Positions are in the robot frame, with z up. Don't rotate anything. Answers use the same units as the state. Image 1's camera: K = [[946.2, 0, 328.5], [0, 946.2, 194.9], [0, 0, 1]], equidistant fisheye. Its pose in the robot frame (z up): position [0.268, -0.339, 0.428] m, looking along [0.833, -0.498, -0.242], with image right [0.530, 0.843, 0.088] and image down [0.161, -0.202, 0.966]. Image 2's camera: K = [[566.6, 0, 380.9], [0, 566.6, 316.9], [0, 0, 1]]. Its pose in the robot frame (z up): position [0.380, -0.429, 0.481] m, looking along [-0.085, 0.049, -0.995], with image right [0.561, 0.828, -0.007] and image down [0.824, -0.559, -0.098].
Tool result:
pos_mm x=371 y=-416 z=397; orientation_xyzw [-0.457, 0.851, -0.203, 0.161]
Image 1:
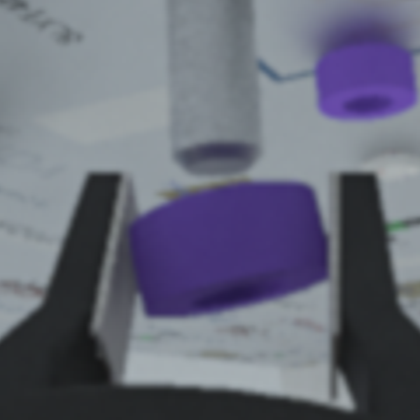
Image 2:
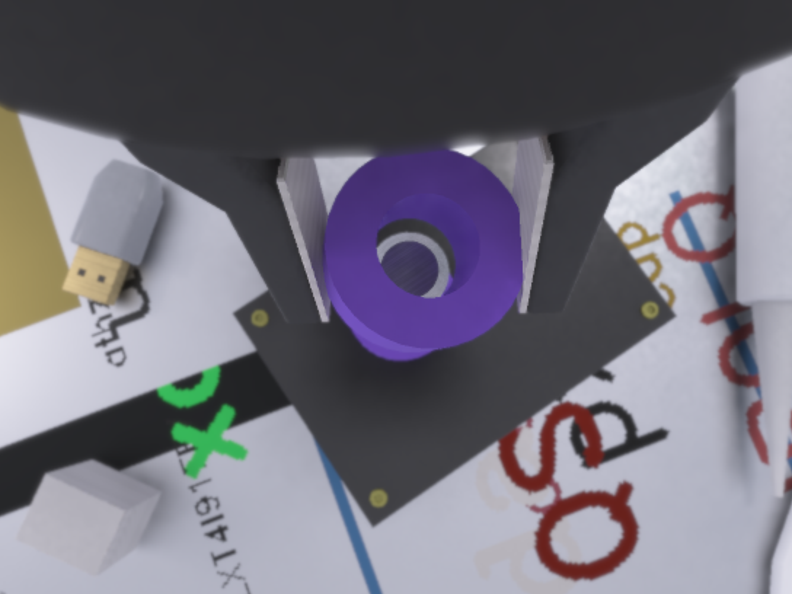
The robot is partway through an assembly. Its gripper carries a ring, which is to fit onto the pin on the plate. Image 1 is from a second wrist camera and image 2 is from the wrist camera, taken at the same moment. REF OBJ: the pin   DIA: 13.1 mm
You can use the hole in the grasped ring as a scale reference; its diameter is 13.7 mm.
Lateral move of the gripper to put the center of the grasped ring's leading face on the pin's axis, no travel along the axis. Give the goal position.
x=371 y=-416 z=397
